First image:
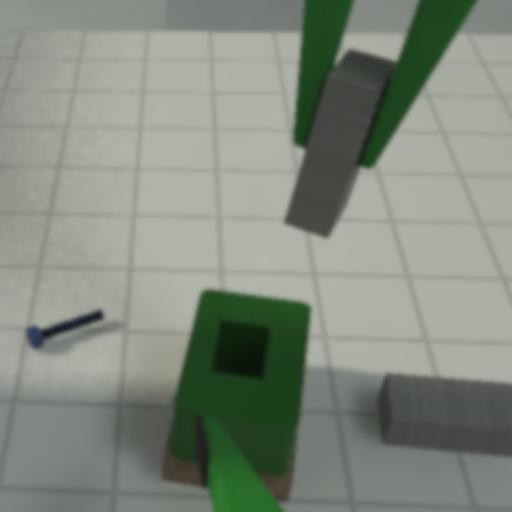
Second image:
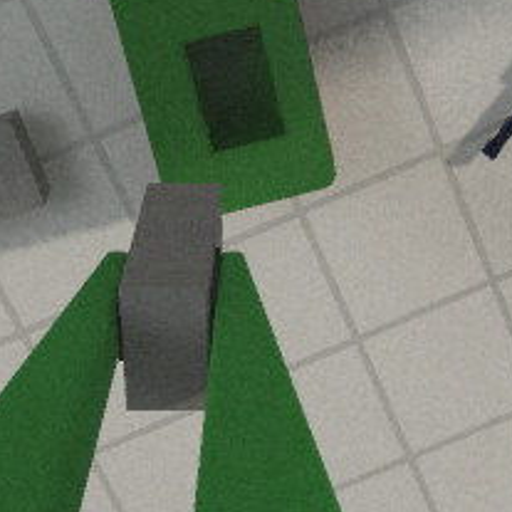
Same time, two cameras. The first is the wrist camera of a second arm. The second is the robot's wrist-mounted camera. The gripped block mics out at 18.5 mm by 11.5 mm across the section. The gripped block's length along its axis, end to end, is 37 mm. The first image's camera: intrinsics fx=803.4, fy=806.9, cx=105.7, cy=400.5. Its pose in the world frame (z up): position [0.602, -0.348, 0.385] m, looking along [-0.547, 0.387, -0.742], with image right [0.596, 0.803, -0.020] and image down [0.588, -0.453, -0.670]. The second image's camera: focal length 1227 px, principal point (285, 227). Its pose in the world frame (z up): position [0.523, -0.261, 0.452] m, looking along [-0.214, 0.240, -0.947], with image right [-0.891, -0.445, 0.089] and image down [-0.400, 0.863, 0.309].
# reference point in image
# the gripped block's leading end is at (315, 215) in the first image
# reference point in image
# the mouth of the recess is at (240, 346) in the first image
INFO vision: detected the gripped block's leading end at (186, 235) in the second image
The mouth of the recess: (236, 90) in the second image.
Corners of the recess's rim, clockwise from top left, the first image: (220, 317), (270, 324), (262, 377), (209, 369)
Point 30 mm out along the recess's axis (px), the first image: (253, 259)
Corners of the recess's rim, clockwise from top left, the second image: (183, 44), (260, 25), (287, 135), (213, 154)
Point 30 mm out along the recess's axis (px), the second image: (245, 128)
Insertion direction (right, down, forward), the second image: [-0.09, -0.31, 0.95]
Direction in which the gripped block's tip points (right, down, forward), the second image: [0.00, -0.41, 0.91]
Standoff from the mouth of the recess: 36.2 mm
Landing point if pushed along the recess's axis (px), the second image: (184, 174)
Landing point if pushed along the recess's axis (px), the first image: (293, 322)
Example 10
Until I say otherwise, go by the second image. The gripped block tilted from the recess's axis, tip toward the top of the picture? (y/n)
Yes
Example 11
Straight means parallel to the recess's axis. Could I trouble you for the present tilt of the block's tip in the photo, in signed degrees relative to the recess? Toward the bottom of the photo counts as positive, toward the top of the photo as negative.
-6°
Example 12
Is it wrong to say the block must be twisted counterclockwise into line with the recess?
No
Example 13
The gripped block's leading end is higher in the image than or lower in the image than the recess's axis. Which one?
Lower
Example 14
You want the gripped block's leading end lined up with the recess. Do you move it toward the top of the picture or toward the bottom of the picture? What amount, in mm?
Up, 15.8 mm
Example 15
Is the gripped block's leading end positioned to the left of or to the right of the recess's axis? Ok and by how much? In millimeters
Left, 10.0 mm
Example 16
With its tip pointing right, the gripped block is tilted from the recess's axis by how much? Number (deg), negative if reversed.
5
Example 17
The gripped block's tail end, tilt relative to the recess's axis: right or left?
Left
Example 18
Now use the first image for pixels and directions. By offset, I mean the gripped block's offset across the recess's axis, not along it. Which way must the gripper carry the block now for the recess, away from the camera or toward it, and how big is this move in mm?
Toward the camera, 13.3 mm.
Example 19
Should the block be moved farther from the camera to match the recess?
No
